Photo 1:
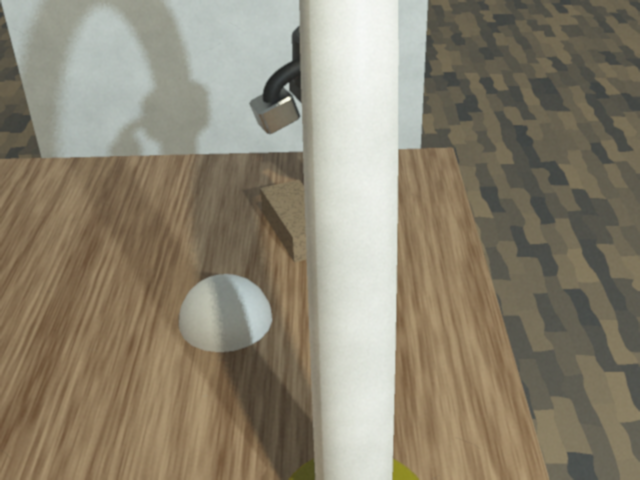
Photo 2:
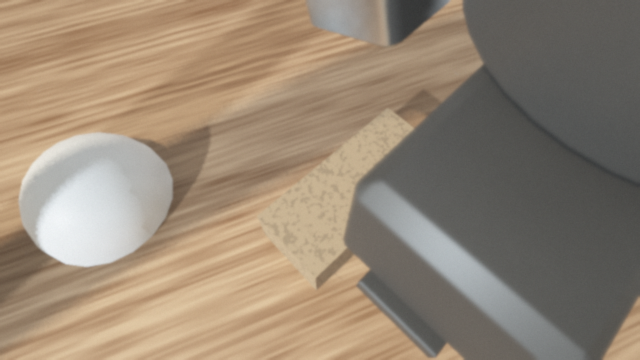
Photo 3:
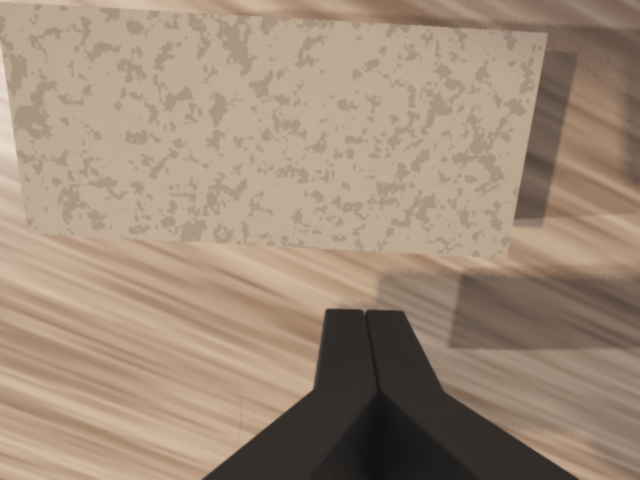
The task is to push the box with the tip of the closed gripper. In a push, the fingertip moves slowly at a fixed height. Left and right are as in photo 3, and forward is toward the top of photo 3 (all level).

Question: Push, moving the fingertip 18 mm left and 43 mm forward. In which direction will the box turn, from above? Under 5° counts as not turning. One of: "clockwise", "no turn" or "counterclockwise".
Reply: no turn

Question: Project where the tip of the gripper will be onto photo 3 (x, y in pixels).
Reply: (270, 154)

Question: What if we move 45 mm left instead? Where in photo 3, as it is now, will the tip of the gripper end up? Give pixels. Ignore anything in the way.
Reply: (152, 354)

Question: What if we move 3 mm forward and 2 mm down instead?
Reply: (361, 340)

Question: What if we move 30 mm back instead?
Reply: (358, 466)
